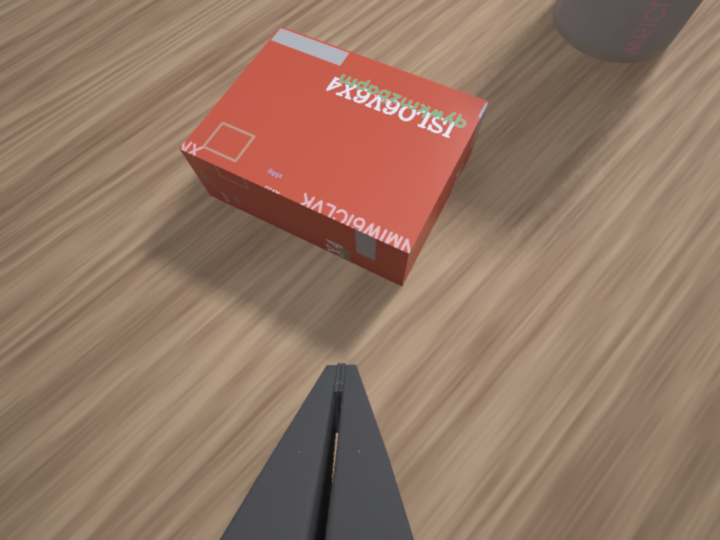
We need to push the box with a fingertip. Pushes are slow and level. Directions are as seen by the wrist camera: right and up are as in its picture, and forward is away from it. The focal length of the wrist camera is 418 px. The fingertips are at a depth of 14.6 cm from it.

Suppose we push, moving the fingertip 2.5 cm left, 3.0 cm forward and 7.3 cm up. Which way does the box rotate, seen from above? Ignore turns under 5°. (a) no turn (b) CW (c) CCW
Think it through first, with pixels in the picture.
The push goes from (342, 382) to (287, 190).
In the picture, it goes mostly up.
The center of mass is at (339, 151).
The push's line passes left of the center of mass.
Pushing up, left of the center of mass, turns it clockwise.
Answer: b
